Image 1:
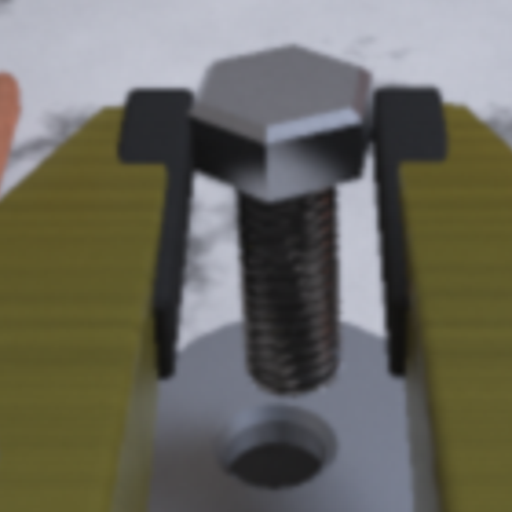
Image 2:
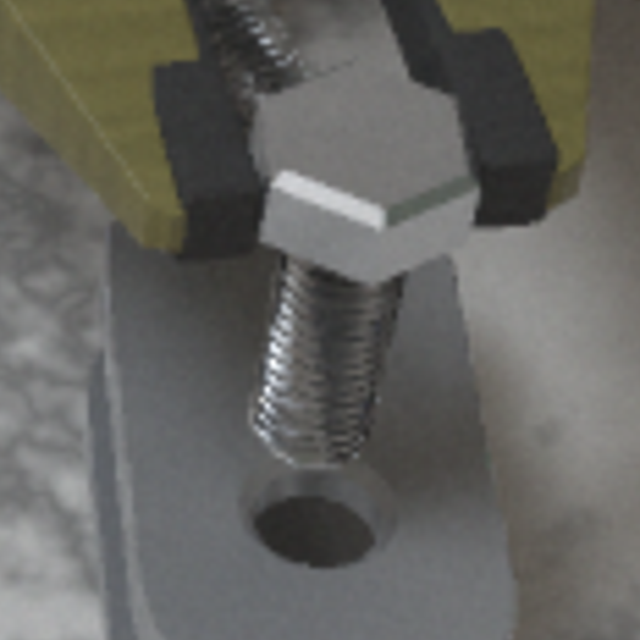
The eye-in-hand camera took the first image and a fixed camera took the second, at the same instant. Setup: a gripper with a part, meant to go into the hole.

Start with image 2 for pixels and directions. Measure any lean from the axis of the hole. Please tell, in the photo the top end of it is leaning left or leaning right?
right

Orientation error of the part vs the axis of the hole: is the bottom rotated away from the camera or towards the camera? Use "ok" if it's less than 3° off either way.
ok

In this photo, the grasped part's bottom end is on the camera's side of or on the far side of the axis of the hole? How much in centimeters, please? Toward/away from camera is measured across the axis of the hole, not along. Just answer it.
Camera's side, 0.07 cm
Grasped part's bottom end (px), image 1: (293, 369)
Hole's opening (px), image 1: (275, 445)
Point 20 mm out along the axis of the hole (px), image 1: (272, 294)
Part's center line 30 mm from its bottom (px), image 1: (282, 111)
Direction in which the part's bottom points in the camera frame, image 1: [0.03, 0.83, 0.56]
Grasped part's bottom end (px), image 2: (308, 425)
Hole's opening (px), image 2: (318, 508)
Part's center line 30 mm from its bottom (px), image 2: (364, 161)
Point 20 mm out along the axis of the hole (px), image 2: (346, 341)
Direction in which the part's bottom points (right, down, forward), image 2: [-0.04, 0.67, 0.74]
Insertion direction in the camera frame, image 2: [-0.01, 0.68, 0.73]
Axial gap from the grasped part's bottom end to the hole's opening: 1.05 cm
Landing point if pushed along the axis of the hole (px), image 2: (294, 510)
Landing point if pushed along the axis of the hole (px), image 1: (294, 445)
